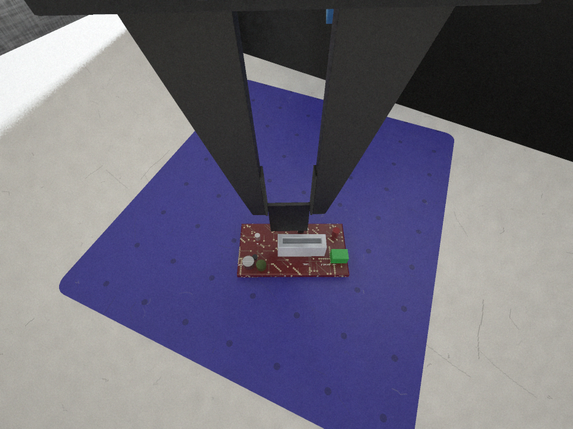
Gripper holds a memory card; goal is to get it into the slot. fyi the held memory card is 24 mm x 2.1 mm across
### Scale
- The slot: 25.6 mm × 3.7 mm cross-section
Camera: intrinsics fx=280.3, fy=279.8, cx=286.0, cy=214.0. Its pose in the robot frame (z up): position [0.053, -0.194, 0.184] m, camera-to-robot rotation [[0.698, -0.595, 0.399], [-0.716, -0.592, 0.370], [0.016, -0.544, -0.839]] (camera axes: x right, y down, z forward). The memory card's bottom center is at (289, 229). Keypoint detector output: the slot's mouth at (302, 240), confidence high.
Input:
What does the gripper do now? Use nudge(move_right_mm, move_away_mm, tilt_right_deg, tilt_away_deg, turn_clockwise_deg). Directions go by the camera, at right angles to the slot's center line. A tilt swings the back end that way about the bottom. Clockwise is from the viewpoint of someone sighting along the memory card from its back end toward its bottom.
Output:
nudge(9.1, -5.0, 2, 3, 0)
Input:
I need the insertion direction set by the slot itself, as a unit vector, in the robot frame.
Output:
[0.00, 0.00, -1.00]
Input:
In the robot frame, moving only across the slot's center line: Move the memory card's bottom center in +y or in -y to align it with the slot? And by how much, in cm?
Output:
1.0 cm -y
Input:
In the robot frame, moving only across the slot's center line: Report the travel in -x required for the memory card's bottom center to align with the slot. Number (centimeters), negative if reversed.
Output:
-0.2
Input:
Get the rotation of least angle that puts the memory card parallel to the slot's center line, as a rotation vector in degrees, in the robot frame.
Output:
[-1, 3, 0]
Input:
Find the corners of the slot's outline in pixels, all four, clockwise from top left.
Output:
(282, 238), (321, 238), (321, 243), (282, 243)
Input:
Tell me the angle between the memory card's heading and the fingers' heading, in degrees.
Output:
0
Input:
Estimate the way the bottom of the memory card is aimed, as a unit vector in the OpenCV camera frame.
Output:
[0.02, 0.50, 0.87]
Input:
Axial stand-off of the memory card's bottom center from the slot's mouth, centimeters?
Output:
0.4 cm
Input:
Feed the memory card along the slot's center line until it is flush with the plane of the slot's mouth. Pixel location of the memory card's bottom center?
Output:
(289, 232)
